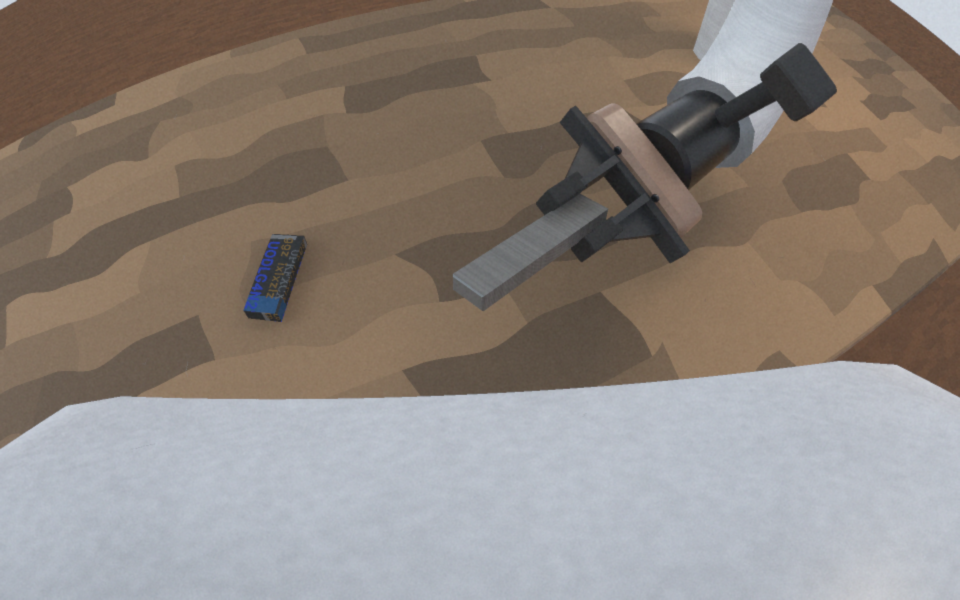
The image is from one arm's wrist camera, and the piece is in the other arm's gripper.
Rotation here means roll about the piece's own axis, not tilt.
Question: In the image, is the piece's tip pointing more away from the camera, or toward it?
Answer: Toward

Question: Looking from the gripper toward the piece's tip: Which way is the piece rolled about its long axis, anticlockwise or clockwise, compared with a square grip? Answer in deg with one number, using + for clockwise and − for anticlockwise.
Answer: 31
